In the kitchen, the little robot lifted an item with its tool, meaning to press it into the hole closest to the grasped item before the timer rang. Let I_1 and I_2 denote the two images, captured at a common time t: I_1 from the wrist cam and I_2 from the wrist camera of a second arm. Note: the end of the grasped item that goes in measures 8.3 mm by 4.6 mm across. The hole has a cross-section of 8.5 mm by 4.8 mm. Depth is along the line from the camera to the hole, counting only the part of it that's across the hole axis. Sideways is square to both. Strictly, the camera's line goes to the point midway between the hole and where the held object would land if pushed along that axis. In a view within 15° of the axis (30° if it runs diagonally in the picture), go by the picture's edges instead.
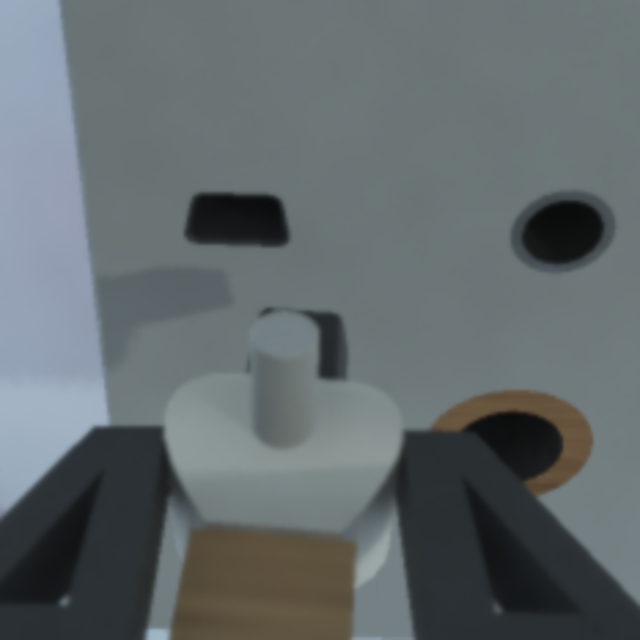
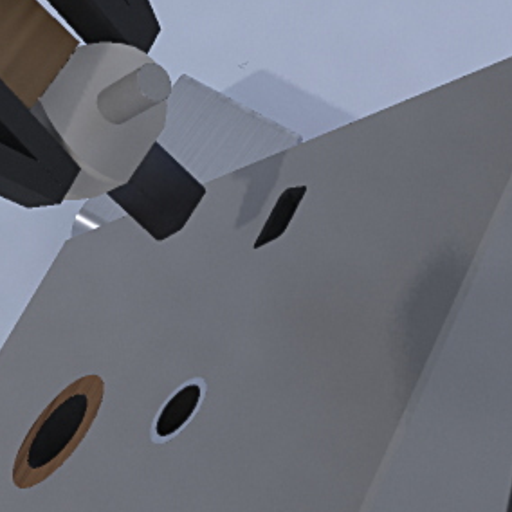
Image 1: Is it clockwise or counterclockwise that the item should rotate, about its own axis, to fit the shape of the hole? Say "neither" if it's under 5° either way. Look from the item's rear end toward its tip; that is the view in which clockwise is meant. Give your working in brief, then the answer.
Across its tip, its midline runs from [251, 326] to [349, 333]
Matched to the hole, that would run from [251, 325] to [349, 333]
So it's rolled about 1° counterclockwise
Answer: neither
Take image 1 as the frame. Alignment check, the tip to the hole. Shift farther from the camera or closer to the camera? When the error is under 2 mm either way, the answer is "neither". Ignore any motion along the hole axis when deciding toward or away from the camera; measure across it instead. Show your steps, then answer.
Image 1: tip at [300, 329], hole at [237, 219]
Image 2: tip at [184, 213], hole at [281, 214]
Let g be the gap along the axis, d the offset away from image 1's camera, and s the offset to the right in image 1
s ≈ 6.0 mm
In image 1 it looks 8.5 mm out along the axis: 0.59 g + 0.8 d - 0.04 s = 8.5
In image 2 it looks 8.6 mm out along the axis: 0.93 g + 0.32 d - 0.2 s = 8.6
Solving: g = 9.1 mm, d = 4.2 mm
Answer: Closer
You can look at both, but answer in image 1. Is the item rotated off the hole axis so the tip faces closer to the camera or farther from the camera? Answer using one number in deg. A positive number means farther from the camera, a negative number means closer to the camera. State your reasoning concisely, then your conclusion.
If it were straight, the item would be seen about 42° from end-on
It's seen about 43° from end-on
Its rear end leans 43 - 42 = 1° farther from the camera, so its tip points closer to the camera
Answer: -1
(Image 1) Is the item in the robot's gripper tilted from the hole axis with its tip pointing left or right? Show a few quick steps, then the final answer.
Tip at [300, 329]
20 mm back along its center line: [277, 523]
If it were straight, that would be at [296, 523]
The difference has a component of 19.1 px left
At about 14.43 px/mm, that's 19.1 / 14.43 = 1.3 mm
Its rear end leans asin(1.3 / 20) = 4° that way, so its tip points right
Answer: Right
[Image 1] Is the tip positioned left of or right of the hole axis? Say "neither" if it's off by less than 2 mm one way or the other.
Right
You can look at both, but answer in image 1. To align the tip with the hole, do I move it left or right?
Left
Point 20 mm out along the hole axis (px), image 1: [220, 382]
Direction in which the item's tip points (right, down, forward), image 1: [0.10, -0.66, 0.74]
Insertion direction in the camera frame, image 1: [0.04, -0.66, 0.75]
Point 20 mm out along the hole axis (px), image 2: [158, 109]
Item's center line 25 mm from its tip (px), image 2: [31, 69]
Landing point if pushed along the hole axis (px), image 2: [239, 260]
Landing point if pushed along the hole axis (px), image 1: [302, 261]
